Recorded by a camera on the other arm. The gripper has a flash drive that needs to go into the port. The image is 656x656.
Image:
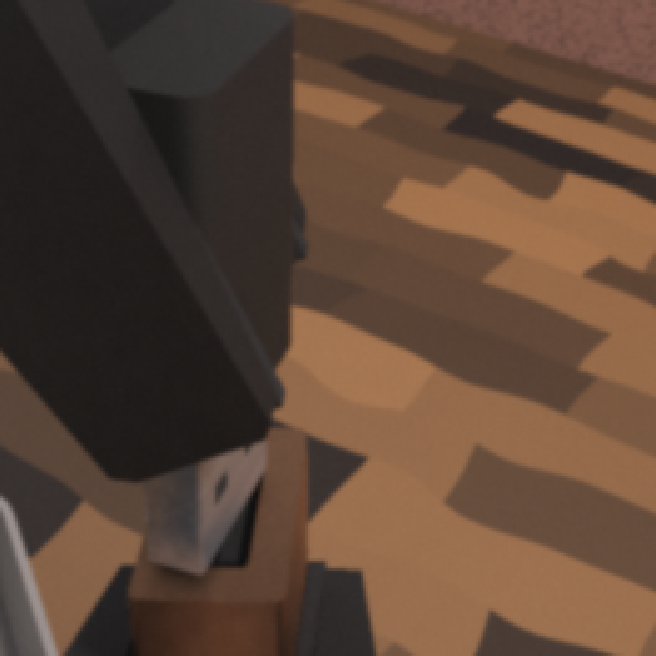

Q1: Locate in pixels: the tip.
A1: (210, 511)
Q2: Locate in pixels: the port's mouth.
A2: (225, 506)
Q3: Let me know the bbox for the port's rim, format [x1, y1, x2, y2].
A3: [176, 450, 267, 569]
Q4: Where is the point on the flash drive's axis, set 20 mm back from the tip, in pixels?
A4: (205, 297)
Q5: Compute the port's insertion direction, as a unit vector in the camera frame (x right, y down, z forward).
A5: [-0.02, 0.92, 0.38]
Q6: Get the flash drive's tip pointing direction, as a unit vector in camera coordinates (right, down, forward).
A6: [-0.05, 0.90, 0.42]
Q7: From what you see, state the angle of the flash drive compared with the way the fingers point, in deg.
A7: 25°
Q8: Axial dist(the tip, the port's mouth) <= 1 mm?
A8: yes
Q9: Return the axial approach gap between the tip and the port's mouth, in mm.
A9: 0.7 mm
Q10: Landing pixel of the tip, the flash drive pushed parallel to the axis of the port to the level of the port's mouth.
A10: (210, 518)
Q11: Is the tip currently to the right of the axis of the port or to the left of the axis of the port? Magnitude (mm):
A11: left, 1.1 mm
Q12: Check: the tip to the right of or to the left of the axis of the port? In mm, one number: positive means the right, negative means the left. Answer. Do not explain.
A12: -1.1
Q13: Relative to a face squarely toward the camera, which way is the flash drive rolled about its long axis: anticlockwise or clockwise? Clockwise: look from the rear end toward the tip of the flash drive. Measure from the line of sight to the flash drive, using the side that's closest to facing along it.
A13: clockwise
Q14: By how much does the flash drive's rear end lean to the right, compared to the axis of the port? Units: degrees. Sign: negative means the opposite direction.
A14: 1
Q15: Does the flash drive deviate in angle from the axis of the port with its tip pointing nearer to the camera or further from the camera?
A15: further
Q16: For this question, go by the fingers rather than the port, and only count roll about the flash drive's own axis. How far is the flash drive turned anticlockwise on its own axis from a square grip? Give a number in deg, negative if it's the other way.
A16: -17
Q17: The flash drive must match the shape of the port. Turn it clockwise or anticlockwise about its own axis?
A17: anticlockwise
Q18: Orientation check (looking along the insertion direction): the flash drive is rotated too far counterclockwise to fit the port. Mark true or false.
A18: False
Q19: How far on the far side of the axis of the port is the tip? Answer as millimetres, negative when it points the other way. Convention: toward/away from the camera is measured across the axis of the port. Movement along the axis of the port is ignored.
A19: -1.2
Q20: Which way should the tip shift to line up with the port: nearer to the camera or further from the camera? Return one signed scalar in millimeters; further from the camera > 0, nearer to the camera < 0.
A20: 1.2
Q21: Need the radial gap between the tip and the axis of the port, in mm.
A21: 1.6 mm
